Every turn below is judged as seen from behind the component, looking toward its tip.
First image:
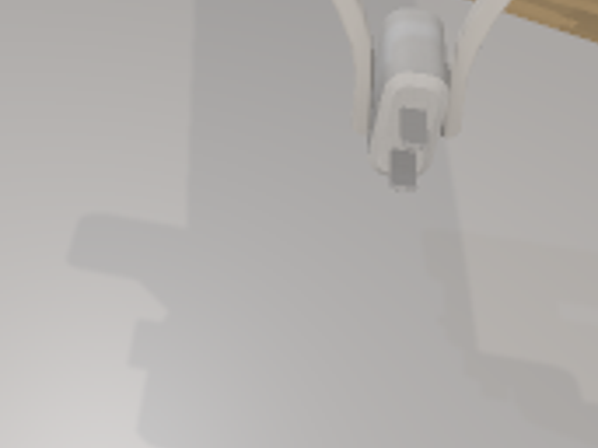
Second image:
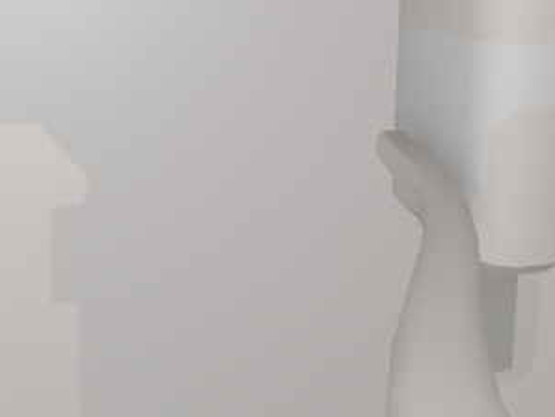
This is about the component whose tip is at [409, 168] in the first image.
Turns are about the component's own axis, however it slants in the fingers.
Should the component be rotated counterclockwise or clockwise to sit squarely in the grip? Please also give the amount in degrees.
clockwise, 7°
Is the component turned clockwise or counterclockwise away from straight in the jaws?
counterclockwise
